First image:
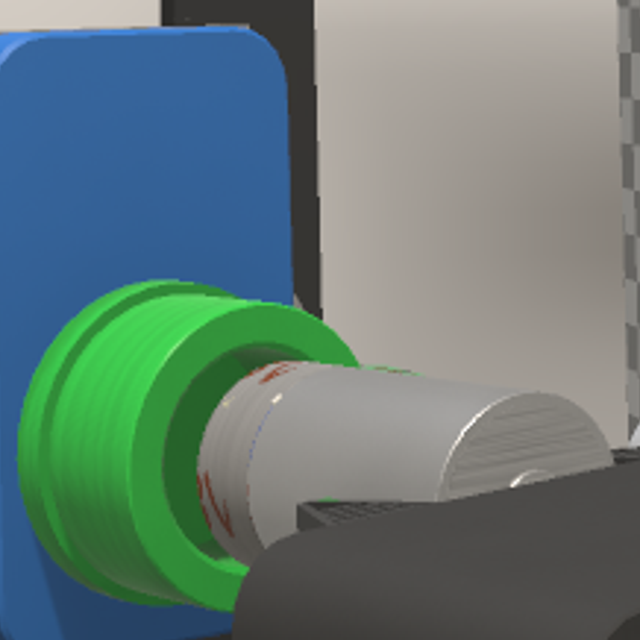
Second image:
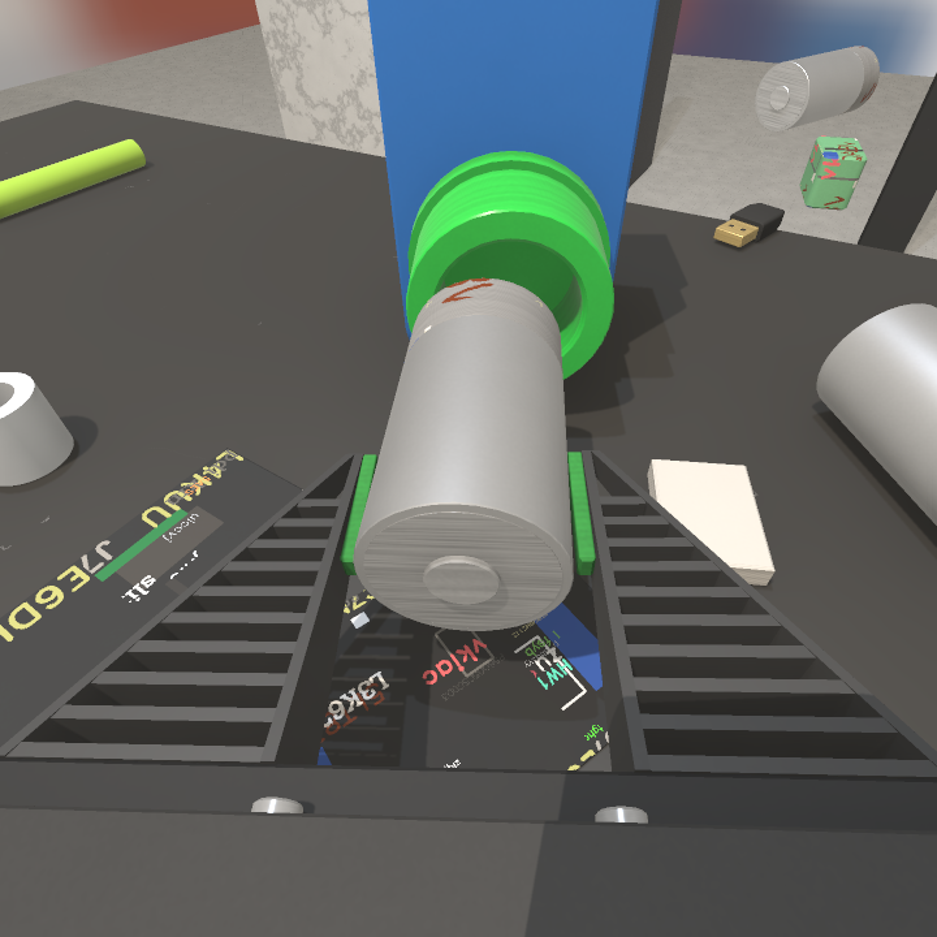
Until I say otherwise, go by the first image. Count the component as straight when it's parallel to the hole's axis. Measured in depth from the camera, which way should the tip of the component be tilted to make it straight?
Toward the camera
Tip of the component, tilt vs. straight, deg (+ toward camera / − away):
-2°
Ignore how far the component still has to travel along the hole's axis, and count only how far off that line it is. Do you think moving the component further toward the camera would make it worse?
Yes
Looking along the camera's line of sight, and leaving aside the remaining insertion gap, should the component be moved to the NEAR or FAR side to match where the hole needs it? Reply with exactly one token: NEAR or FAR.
FAR
